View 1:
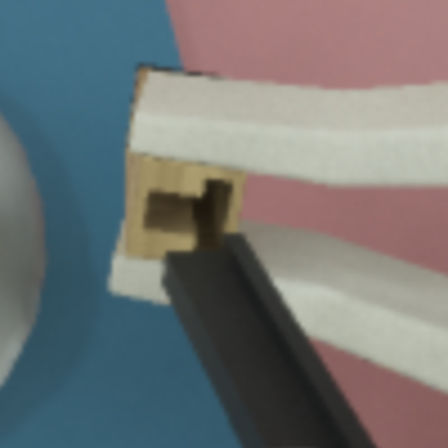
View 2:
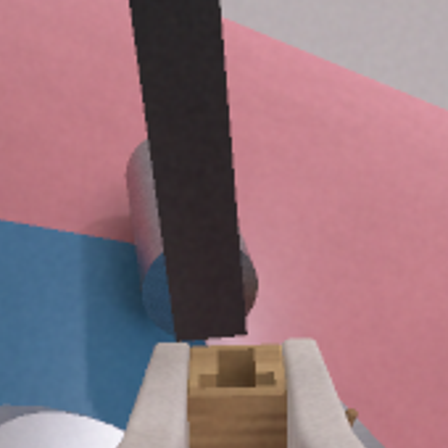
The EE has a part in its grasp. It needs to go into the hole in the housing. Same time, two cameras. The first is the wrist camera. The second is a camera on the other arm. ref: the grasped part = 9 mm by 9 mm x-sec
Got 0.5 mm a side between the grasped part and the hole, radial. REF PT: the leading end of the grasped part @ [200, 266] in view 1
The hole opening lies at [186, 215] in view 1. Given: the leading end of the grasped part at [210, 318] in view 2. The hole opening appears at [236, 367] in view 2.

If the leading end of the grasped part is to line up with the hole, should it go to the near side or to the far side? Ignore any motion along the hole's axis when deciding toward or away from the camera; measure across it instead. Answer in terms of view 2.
Far side
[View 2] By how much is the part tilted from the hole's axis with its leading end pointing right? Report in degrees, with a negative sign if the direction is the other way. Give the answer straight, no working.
3
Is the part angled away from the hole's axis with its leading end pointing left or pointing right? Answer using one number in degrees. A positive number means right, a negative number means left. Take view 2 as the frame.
3
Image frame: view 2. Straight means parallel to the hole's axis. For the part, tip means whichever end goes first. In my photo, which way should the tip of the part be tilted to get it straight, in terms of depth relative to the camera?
Toward the camera
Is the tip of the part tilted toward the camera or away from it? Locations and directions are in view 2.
away
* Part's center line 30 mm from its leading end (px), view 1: [269, 392]
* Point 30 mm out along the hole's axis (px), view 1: [196, 310]
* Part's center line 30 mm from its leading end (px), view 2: [187, 109]
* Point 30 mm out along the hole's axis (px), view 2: [231, 153]
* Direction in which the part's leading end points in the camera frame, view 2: [0.06, 0.82, 0.56]
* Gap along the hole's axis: 8 mm
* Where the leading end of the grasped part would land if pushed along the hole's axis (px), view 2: [212, 374]
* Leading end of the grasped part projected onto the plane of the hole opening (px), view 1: [197, 241]
